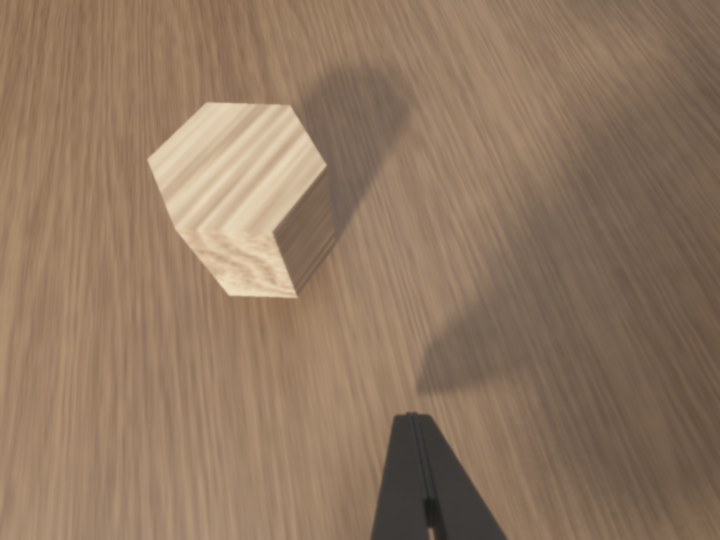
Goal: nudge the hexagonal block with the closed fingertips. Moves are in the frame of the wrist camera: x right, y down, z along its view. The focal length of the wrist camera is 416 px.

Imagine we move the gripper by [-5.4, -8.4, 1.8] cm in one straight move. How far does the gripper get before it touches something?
About 4.8 cm

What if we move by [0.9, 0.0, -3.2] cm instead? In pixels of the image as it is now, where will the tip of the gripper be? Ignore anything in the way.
[484, 495]
